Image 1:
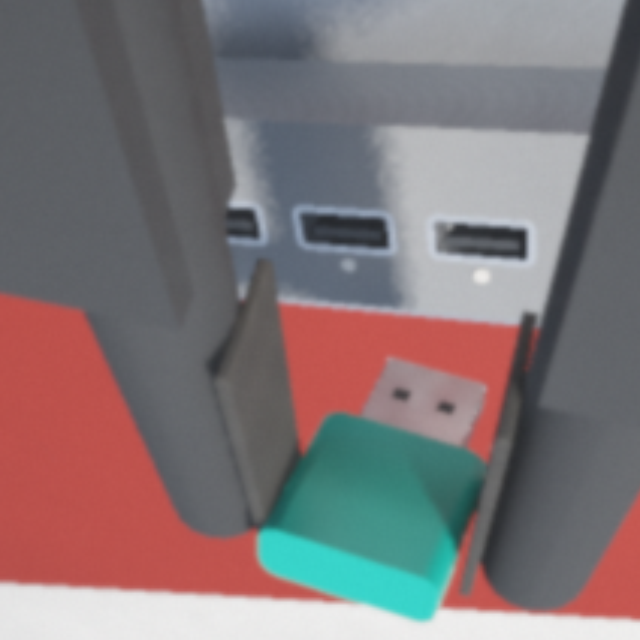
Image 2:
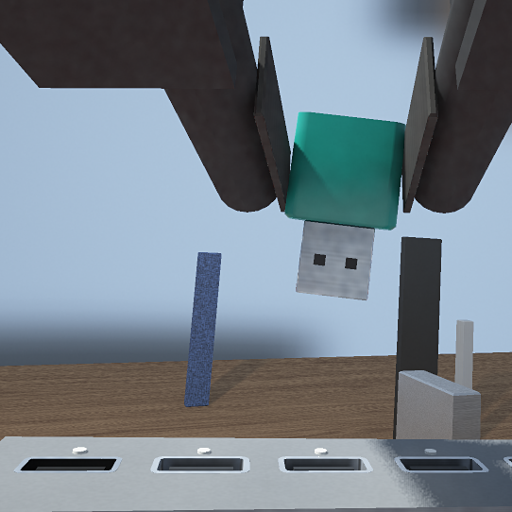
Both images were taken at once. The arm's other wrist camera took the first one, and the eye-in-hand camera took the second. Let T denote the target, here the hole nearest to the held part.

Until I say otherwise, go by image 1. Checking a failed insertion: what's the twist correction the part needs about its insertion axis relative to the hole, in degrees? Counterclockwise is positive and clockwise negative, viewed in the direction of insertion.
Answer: 10°

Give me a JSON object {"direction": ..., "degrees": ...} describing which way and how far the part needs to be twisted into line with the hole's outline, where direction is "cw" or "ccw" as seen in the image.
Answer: {"direction": "ccw", "degrees": 10}

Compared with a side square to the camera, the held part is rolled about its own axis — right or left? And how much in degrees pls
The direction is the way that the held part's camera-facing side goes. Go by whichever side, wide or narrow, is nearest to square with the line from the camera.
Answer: Left, 12°

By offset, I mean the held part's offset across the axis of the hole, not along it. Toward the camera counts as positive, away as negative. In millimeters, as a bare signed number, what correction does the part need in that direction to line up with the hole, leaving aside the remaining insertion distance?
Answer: 2.8

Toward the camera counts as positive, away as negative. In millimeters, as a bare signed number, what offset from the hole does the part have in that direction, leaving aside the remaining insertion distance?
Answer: -2.8

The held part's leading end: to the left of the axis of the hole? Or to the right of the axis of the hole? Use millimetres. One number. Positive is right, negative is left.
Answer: 1.0

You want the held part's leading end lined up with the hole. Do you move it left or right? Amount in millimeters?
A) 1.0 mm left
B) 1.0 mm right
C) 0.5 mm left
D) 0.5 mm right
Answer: A
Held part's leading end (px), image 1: (436, 383)
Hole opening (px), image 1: (480, 240)
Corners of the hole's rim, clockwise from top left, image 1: (433, 220), (529, 227), (528, 261), (435, 253)
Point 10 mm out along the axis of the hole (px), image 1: (464, 285)
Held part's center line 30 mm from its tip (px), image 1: (346, 576)
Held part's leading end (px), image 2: (331, 295)
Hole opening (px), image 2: (325, 464)
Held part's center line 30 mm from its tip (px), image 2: (351, 121)
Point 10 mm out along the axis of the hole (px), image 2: (328, 397)
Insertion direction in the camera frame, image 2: [-0.06, 0.99, -0.15]
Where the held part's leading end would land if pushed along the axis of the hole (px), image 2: (322, 458)
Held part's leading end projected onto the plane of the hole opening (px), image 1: (482, 259)

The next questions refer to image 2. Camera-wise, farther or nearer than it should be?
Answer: Farther

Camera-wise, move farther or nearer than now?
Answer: Nearer
